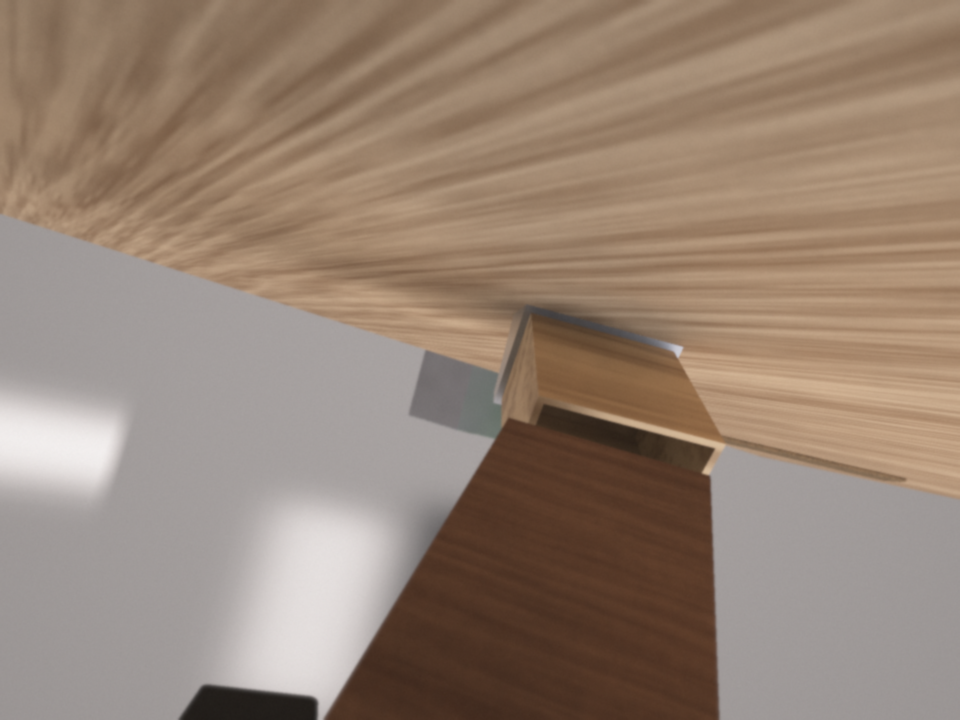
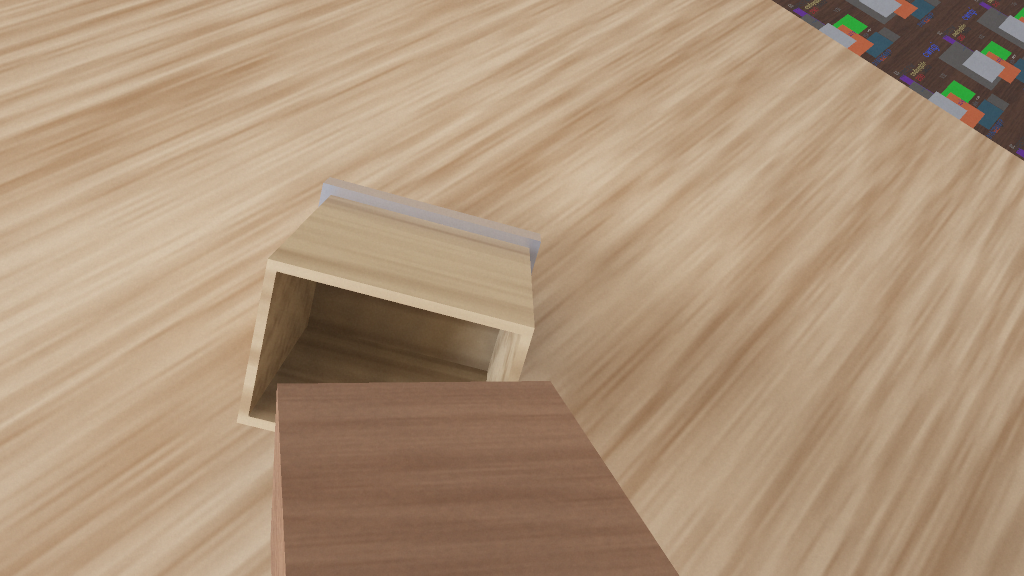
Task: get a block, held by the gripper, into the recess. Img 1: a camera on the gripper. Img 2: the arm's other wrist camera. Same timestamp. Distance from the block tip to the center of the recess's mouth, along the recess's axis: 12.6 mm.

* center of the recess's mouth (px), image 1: [609, 472]
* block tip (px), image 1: [591, 497]
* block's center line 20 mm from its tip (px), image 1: [568, 584]
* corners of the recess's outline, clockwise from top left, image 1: [543, 403], [715, 448], [667, 534], [508, 495]
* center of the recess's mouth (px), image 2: [382, 376]
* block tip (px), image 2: [411, 457]
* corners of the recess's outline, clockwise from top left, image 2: [276, 271], [521, 334], [480, 472], [248, 416]
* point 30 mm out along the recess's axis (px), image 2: [334, 509]
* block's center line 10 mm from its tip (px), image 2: [427, 510]
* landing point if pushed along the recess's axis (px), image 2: [422, 408]
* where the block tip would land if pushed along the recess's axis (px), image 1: [582, 451]

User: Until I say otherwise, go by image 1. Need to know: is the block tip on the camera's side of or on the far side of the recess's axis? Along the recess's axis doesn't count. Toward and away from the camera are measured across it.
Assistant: camera's side

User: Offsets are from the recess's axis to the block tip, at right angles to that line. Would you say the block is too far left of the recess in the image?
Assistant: Yes

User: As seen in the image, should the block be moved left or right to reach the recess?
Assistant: Right

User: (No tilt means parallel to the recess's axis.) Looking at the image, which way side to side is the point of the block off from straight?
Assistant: Right

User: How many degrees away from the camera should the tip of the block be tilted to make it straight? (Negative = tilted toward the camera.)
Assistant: -8°

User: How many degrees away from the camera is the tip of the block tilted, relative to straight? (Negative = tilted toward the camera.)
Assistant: 8°

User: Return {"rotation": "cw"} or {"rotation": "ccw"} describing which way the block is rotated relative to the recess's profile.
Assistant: {"rotation": "ccw"}

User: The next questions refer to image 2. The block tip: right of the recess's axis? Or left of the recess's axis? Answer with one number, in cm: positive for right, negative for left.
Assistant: +0.62

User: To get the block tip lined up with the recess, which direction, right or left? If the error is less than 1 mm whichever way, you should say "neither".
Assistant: left
